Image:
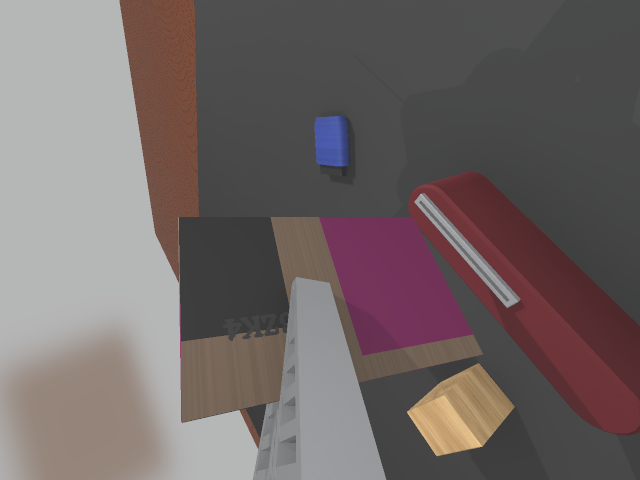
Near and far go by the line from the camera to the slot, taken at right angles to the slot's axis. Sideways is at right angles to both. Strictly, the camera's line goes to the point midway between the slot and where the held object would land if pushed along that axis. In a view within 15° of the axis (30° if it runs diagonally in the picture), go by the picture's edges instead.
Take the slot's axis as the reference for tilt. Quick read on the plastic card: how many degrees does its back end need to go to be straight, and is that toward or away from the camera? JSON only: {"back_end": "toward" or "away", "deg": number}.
{"back_end": "toward", "deg": 4}
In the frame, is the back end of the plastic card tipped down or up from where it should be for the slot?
up
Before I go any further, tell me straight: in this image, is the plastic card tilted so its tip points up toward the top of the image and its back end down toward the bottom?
No
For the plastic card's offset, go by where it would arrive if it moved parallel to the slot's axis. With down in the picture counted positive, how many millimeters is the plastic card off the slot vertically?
6.8 mm
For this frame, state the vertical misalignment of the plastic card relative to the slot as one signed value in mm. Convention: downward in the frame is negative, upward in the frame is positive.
-6.8 mm
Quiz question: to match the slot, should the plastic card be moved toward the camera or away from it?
Away from it
